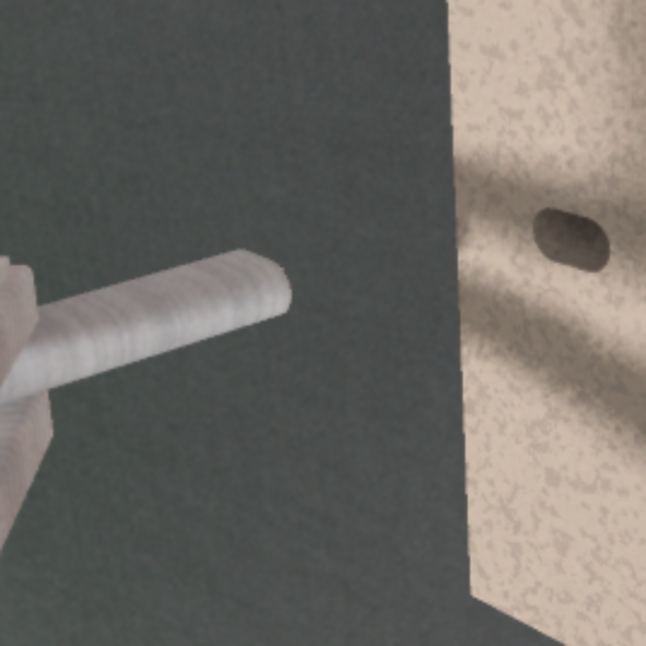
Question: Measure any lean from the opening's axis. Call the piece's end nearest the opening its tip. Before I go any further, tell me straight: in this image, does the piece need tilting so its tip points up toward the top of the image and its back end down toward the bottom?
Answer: Yes
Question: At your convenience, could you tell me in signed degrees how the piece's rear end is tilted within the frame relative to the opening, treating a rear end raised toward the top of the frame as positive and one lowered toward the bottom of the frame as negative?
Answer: +3°
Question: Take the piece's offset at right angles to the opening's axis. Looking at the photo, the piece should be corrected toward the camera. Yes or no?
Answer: Yes
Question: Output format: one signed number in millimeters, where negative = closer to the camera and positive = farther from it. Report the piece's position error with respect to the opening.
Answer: 13
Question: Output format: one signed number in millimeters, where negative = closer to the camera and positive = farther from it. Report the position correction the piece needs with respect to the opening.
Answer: -13
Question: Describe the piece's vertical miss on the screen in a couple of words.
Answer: Too far up
